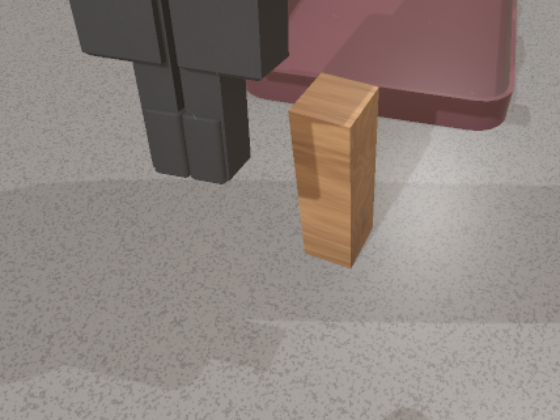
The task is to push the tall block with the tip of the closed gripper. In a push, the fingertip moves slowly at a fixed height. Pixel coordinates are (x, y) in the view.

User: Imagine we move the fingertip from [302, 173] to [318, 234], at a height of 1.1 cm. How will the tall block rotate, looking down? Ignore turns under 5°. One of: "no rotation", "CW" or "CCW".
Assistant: CCW
